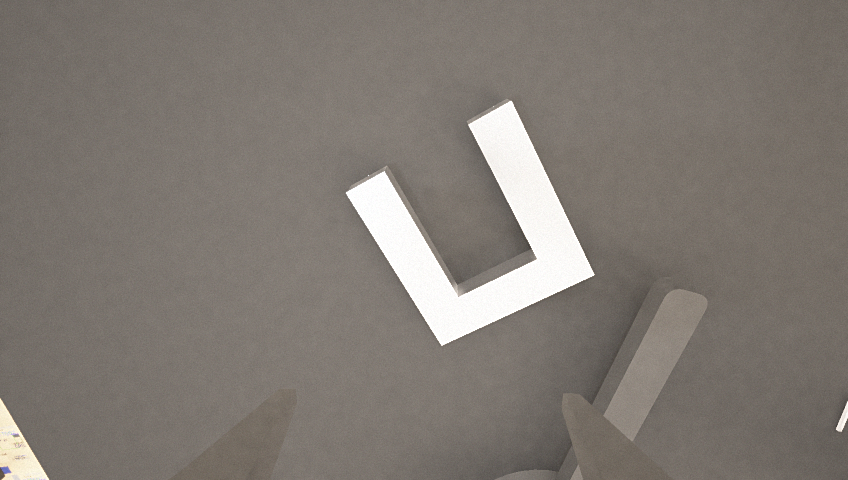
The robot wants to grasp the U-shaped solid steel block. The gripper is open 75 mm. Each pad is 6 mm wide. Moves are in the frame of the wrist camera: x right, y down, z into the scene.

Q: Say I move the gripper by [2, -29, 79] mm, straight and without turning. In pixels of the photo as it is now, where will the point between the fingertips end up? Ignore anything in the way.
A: [431, 274]

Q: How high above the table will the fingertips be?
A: 43 mm

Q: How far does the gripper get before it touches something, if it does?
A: All the way

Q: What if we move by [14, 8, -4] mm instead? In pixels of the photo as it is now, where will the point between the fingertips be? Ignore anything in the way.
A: [479, 431]

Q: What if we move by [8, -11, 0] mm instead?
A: [456, 358]

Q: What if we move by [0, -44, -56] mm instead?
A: [431, 240]

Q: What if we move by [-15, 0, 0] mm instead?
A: [375, 397]
